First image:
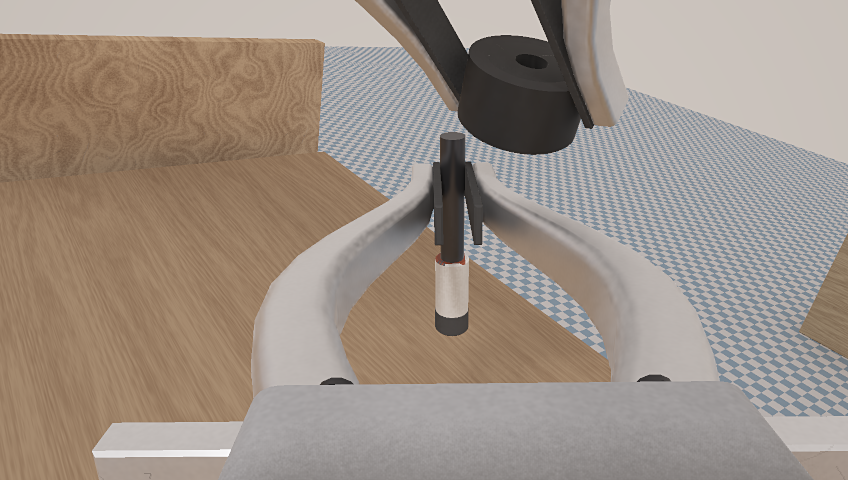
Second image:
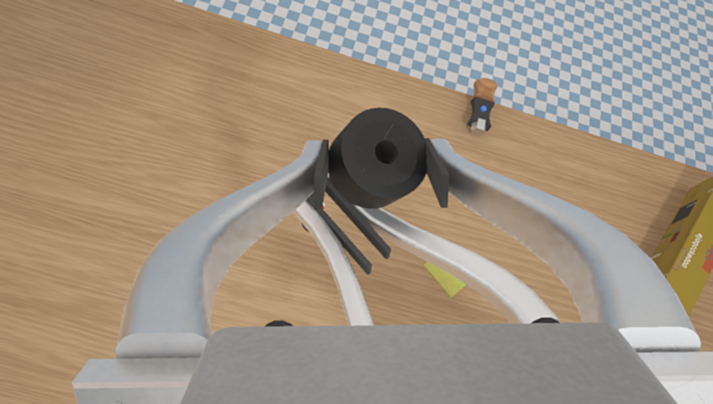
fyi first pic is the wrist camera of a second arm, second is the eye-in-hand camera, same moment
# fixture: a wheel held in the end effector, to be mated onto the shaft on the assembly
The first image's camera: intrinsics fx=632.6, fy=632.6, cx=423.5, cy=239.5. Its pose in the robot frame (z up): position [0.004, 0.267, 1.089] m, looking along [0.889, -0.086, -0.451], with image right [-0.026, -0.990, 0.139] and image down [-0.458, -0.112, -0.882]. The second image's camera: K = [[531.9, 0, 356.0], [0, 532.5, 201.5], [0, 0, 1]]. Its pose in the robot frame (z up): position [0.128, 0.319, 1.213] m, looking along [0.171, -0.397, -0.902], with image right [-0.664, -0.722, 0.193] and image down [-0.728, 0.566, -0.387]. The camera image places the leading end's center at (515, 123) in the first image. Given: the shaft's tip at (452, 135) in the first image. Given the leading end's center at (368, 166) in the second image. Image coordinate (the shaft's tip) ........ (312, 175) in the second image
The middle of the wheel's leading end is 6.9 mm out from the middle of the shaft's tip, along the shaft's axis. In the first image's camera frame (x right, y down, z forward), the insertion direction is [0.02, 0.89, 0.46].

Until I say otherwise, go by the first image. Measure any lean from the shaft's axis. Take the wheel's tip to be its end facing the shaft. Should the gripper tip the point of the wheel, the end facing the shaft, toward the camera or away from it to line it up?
Toward the camera

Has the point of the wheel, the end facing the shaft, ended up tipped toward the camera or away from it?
Away from it

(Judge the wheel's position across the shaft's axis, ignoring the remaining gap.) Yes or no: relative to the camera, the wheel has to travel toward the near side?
No

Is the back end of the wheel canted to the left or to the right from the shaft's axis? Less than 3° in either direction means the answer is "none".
Right

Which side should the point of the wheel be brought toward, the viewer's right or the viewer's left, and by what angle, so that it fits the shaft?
The viewer's right, 10°

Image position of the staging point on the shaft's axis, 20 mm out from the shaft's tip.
(453, 65)

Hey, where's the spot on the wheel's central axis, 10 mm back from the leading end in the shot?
(524, 89)

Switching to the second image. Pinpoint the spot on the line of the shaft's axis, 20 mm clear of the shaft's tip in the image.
(312, 155)

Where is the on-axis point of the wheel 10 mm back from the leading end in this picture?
(378, 158)

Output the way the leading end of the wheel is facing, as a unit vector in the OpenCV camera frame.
[-0.33, 0.22, 0.92]

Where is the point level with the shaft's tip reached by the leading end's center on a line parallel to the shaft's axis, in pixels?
(366, 173)

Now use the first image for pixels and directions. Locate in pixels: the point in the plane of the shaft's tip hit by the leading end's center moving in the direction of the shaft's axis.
(514, 148)
